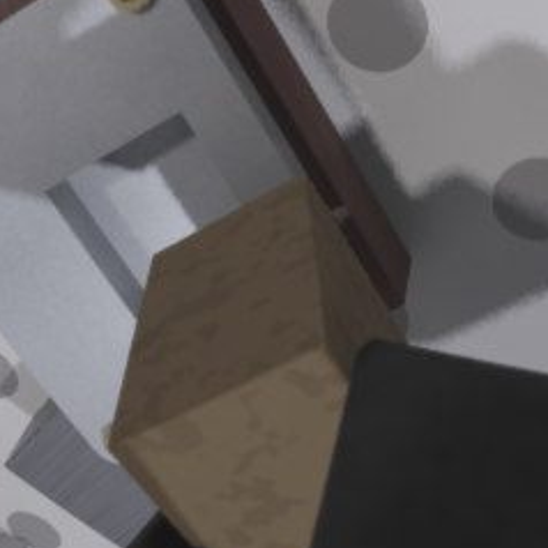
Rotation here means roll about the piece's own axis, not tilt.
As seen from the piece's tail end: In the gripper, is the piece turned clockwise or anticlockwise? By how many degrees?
clockwise, 14°

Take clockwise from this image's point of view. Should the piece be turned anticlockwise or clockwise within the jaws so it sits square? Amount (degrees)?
anticlockwise, 14°

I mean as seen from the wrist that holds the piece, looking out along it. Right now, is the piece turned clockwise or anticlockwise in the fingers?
clockwise

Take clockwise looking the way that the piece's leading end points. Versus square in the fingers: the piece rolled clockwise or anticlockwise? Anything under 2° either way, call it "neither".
clockwise
